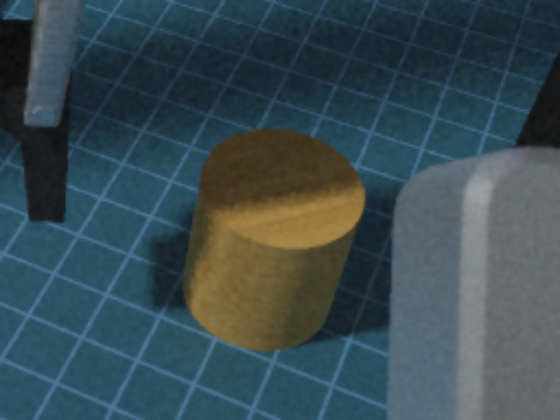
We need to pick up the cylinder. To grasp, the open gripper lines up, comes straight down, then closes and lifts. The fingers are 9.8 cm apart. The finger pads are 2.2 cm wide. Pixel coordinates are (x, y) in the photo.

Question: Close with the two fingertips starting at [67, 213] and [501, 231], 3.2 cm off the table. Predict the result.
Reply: It's held firmly, and lifts cleanly.
